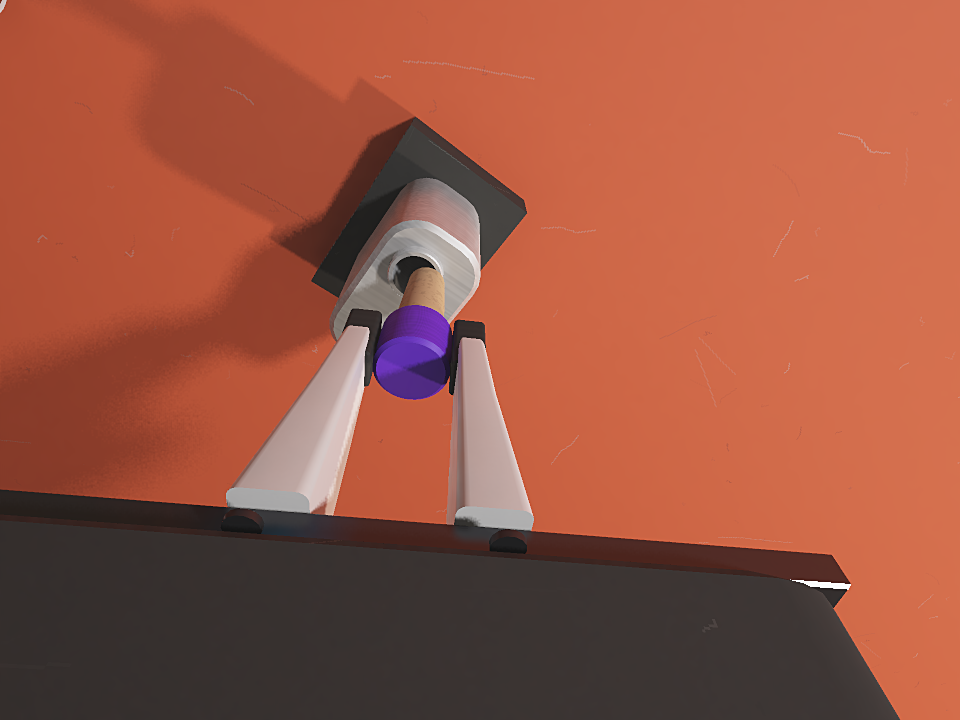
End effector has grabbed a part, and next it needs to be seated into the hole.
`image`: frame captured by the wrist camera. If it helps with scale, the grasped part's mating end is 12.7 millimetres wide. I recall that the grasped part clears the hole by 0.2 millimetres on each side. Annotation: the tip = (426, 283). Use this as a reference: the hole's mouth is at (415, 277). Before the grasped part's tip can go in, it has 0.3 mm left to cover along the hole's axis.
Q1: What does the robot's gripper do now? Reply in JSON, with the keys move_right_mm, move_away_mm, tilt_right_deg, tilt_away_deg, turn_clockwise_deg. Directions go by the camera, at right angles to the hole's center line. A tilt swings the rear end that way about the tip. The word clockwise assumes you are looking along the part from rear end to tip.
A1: {"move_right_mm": -3.7, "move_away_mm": -1.2, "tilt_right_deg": 0, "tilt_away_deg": -1, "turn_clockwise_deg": 0}
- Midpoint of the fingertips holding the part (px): (417, 331)
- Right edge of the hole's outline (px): (437, 281)
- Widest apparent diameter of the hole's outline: 46 px
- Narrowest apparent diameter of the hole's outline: 41 px
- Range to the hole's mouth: 16.6 cm
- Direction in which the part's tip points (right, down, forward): [0.00, -0.56, 0.83]
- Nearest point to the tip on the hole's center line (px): (414, 277)
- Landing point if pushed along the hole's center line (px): (426, 283)
